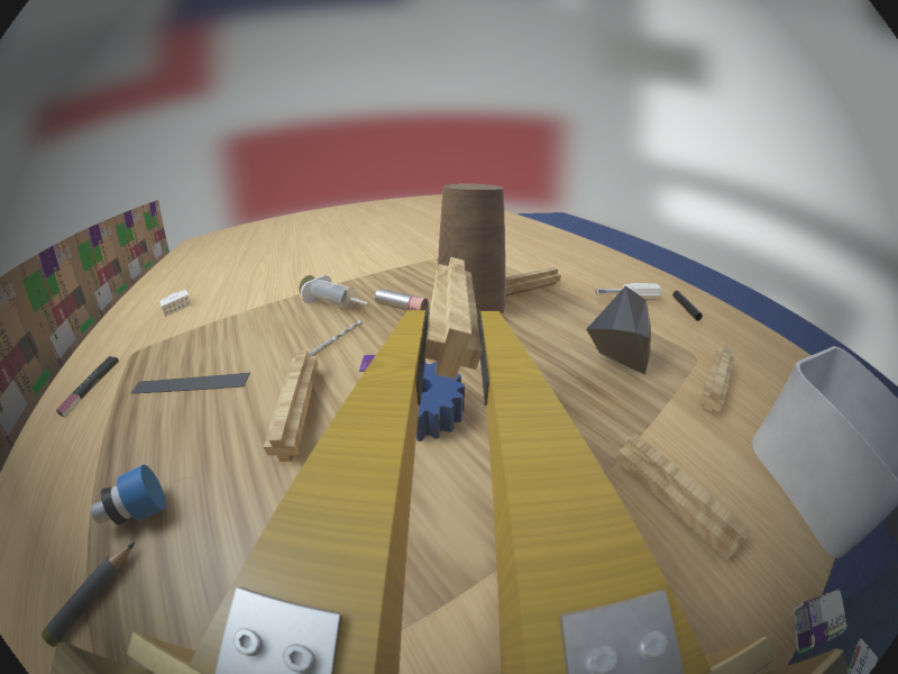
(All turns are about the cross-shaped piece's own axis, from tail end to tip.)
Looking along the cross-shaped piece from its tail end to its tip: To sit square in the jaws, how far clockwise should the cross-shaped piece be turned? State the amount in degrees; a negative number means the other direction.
-15

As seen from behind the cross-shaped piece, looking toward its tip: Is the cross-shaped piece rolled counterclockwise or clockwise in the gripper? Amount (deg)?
clockwise, 15 deg

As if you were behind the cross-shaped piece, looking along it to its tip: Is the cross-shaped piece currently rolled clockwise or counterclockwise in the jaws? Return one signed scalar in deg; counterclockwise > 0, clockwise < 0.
-15

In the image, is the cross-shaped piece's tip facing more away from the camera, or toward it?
away
